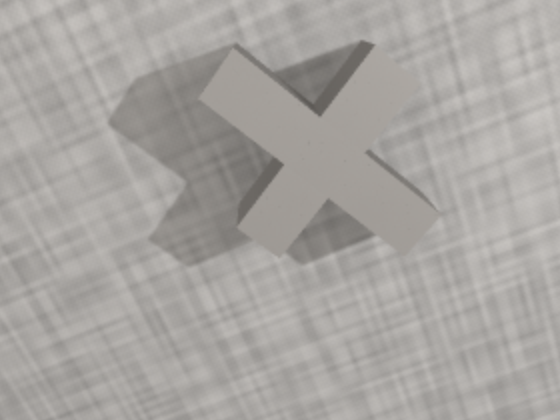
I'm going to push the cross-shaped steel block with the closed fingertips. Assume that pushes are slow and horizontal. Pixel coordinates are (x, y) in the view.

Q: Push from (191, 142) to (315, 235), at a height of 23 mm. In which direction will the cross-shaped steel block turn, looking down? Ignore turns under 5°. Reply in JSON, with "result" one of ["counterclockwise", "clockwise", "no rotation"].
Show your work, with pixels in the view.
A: In the view, it goes mostly right.
The center of mass is at (320, 149). Projected to the push's height, it's at (322, 154).
The push's line passes below the center of mass.
Pushing right, below the center of mass, turns it counterclockwise.
Answer: {"result": "counterclockwise"}
